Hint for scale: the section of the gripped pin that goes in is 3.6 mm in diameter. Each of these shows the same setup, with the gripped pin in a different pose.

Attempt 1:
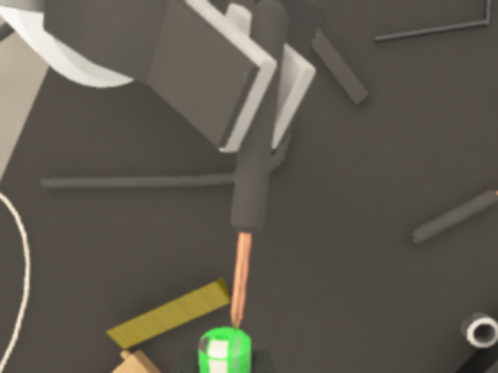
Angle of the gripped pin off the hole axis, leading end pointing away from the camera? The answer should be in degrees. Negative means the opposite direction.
-8
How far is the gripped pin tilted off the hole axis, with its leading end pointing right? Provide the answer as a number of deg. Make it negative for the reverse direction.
-7
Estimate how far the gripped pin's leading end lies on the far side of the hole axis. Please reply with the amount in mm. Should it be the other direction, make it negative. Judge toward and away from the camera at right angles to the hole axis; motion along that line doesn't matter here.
-1.2
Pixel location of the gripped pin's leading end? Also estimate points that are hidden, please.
(235, 331)
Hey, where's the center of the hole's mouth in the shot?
(222, 337)

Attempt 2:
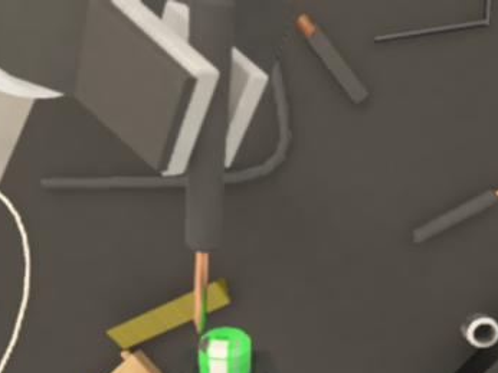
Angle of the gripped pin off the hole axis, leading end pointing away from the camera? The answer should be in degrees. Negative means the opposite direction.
+13
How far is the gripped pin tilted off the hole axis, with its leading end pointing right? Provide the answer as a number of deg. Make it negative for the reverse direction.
-4
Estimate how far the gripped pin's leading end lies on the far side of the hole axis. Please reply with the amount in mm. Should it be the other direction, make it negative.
+2.5
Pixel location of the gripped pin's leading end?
(199, 333)
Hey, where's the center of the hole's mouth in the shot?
(222, 337)
